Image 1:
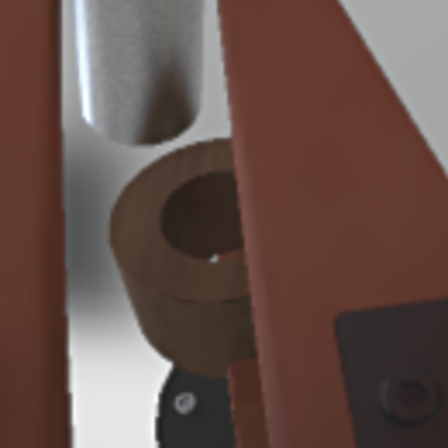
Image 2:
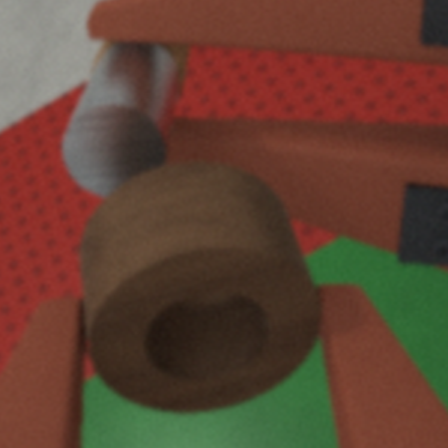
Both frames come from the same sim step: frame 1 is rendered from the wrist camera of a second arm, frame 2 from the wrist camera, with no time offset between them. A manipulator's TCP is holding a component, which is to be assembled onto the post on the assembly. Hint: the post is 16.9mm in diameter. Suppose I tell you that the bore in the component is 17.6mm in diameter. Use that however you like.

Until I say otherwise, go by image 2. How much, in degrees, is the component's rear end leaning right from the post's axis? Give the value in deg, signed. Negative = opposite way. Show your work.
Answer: Leading end at (186, 248)
10 mm back along its center line: (196, 293)
If it were straight, that would be at (182, 285)
The difference has a component of 16.1 px right
At about 6.94 px/mm, that's 16.1 / 6.94 = 2.3 mm
Its rear end leans asin(2.3 / 10) = 13° that way, so its leading end points left
Answer: 13
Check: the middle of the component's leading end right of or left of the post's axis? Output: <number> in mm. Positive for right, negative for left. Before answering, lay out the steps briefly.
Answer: Leading end at (186, 248), post at (114, 152)
Gap along the axis ≈ 12.6 mm
Pushed straight on, it lands at (190, 208)
Its miss has a component of 86.2 px right
Scale that way ≈ 6.13 px/mm
Offset = 86.2 / 6.13 = 14.1 mm
Answer: 14.1
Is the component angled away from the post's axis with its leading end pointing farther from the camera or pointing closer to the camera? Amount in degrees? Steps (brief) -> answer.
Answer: Leading end at (186, 248)
10 mm back along its center line: (196, 293)
If it were straight, that would be at (182, 285)
The difference has a component of 6.5 px farther from the camera
At about 5.72 px/mm, that's 6.5 / 5.72 = 1.1 mm
Its rear end leans asin(1.1 / 10) = 6° that way, so its leading end points closer to the camera
Answer: Closer, 6°
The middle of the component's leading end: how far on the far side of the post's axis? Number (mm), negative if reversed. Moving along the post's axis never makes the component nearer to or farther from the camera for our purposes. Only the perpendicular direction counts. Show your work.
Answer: Image 2: leading end at (186, 248), post at (114, 152)
Image 1: leading end at (220, 213), post at (141, 98)
Let g be the gap along the axis, d the offset away from image 2's camera, and s the offset to the right in image 2
s ≈ 14.1 mm
In image 2 it looks 10.8 mm out along the axis: 0.45 g + 0.89 d - 0.1 s = 10.8
In image 1 it looks 17.2 mm out along the axis: 0.62 g - 0.18 d + 0.76 s = 17.2
Solving: g = 12.6 mm, d = 7.4 mm
Answer: 7.4
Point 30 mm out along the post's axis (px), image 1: (147, 210)
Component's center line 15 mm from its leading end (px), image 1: (235, 277)
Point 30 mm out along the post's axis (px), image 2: (84, 252)
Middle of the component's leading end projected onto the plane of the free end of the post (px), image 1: (222, 164)
